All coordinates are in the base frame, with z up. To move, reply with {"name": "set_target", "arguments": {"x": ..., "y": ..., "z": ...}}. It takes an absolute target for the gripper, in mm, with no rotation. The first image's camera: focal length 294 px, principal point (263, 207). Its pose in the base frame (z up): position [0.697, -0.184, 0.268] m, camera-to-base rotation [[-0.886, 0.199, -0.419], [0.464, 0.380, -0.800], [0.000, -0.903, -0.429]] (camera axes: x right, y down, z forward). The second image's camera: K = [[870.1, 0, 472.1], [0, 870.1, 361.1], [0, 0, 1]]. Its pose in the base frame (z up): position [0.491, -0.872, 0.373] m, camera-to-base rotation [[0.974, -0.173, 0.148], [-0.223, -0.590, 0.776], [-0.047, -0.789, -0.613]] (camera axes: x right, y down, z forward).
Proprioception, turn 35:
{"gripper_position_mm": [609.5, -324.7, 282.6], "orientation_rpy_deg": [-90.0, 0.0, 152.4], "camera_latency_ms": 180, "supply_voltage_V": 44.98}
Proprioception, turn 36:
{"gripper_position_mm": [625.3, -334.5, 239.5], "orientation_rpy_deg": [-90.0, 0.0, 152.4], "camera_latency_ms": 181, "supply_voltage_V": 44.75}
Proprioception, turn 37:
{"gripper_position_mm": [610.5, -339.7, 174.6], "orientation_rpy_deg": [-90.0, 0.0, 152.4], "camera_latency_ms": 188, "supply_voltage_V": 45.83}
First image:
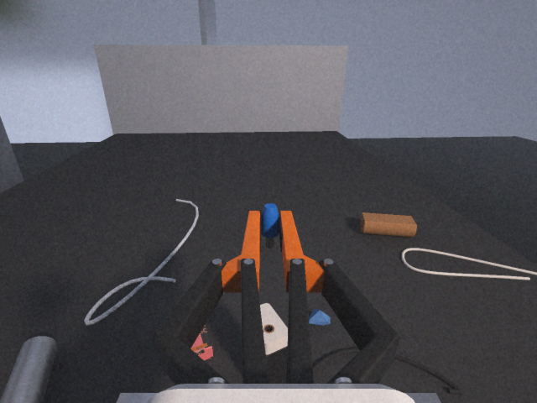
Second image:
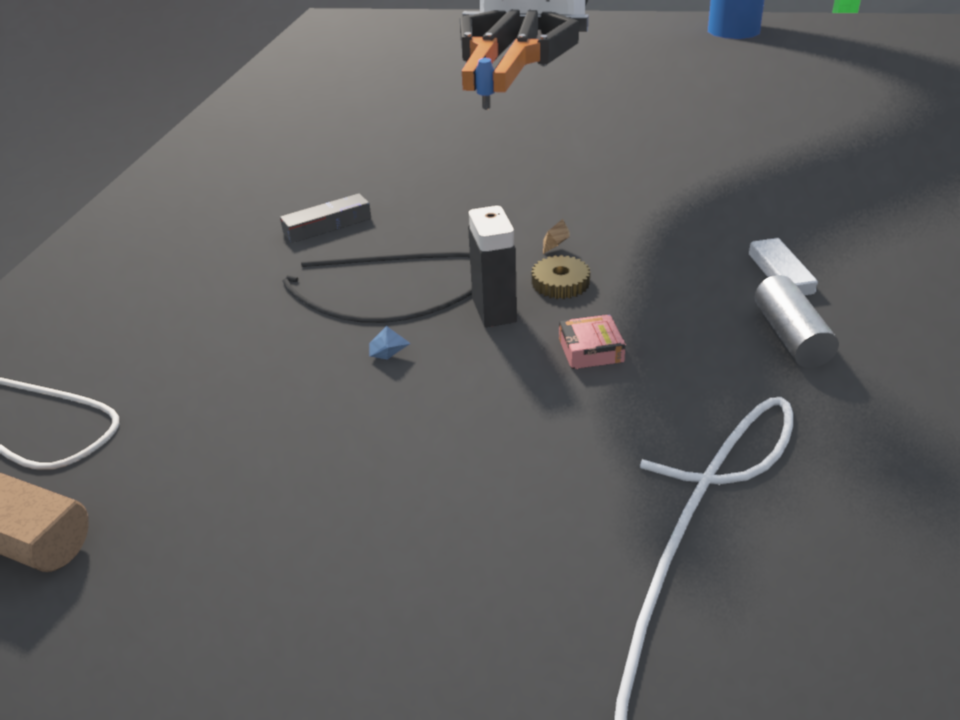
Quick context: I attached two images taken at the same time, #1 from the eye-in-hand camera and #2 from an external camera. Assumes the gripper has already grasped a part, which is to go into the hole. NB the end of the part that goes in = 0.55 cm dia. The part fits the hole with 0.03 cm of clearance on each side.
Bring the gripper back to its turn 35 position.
{"name": "set_target", "arguments": {"x": 609.5, "y": -324.7, "z": 282.6}}

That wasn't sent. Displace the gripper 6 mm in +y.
{"name": "set_target", "arguments": {"x": 610.5, "y": -333.7, "z": 174.6}}
